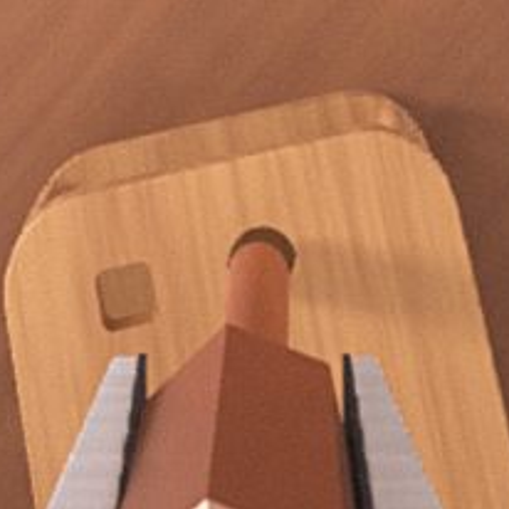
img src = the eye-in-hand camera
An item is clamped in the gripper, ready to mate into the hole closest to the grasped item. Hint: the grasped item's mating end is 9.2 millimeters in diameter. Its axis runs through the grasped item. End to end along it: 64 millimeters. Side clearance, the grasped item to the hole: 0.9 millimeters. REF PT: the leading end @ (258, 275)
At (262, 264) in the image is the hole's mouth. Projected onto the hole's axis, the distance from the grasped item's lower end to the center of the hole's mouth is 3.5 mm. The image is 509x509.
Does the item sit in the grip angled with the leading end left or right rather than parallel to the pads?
Right
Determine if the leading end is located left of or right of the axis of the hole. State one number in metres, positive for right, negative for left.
-0.0007
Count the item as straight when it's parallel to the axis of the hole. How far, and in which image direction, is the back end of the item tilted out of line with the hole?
3° to the left
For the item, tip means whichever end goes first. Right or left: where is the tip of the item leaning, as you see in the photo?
right
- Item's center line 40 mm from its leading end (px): (247, 463)
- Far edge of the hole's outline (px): (264, 302)
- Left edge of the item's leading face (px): (228, 275)
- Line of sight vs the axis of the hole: 24 degrees
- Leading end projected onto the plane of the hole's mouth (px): (258, 263)
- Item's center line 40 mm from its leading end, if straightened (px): (266, 464)
